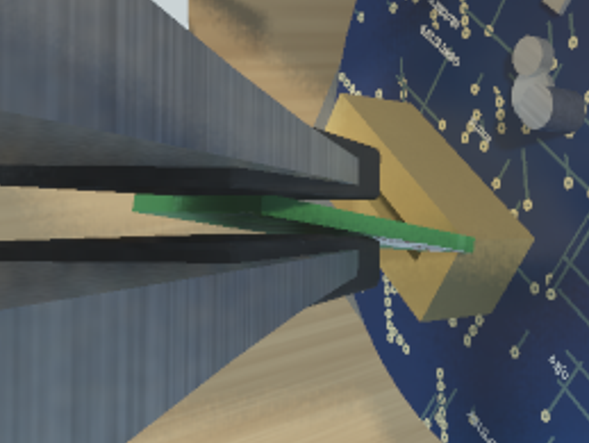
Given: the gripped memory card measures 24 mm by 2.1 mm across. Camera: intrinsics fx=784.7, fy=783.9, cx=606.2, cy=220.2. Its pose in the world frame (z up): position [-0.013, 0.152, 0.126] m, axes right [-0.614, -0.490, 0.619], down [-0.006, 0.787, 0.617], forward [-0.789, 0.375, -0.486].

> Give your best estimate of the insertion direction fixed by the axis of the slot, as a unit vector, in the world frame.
[-1.00, 0.00, 0.00]
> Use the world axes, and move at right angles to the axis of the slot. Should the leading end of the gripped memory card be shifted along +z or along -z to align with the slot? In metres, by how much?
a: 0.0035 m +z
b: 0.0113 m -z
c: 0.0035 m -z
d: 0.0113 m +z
b
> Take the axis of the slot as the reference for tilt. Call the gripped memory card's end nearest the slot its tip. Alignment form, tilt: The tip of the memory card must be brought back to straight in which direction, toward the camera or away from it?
The tip must be brought back 6° toward the camera.
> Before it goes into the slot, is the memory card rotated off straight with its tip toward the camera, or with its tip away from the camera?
It's rotated with its tip away from the camera.
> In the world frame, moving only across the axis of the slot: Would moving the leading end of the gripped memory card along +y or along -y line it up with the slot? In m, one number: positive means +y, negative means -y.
0.0012
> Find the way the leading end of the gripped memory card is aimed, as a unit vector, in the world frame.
[-0.98, 0.19, 0.01]
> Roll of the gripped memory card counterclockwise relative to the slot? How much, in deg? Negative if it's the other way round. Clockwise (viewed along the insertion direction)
38
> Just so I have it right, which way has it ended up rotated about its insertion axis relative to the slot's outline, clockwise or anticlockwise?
Anticlockwise
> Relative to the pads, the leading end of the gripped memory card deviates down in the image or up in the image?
down
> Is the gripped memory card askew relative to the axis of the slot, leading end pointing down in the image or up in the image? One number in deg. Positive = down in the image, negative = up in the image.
9
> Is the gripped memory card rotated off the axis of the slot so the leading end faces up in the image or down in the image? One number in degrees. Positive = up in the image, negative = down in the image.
-9
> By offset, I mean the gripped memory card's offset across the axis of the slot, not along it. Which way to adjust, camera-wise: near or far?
Far.
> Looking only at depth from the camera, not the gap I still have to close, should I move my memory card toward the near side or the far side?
Toward the far side.
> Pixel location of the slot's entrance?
x=378, y=201
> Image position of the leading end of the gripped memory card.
x=410, y=242
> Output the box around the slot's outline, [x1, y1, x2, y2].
[337, 145, 424, 262]
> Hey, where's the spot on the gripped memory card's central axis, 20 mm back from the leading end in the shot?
x=288, y=220
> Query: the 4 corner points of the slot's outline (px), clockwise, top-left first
x=344, y=145, x=424, y=246, x=415, y=262, x=337, y=161
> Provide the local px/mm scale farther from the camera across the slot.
4.1
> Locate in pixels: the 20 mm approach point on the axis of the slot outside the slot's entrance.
x=248, y=197
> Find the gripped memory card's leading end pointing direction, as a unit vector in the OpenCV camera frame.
[0.52, 0.16, 0.84]
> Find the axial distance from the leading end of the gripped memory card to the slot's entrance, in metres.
0.0016
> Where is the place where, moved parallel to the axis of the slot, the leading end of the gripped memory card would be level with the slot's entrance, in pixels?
x=419, y=242
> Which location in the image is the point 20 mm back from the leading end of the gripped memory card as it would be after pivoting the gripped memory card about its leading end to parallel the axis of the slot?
x=276, y=245
